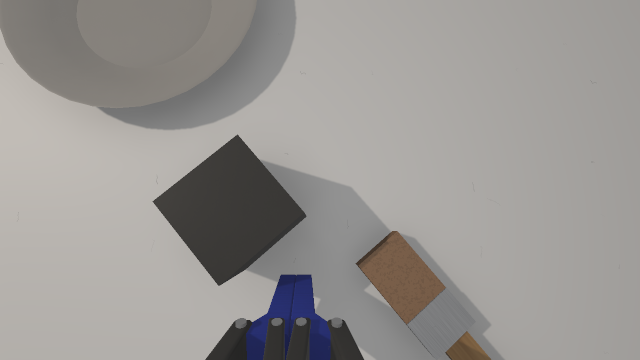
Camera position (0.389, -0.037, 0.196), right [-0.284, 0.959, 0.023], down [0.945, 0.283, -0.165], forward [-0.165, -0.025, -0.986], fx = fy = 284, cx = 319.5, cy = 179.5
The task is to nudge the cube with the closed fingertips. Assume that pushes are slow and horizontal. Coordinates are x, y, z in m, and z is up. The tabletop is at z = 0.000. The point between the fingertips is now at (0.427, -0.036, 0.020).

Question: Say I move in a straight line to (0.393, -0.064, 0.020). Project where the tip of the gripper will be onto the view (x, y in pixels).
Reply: (268, 222)

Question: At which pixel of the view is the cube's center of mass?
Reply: (241, 210)

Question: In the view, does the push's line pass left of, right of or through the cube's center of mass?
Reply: Right of it

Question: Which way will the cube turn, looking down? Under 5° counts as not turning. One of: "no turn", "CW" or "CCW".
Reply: CCW
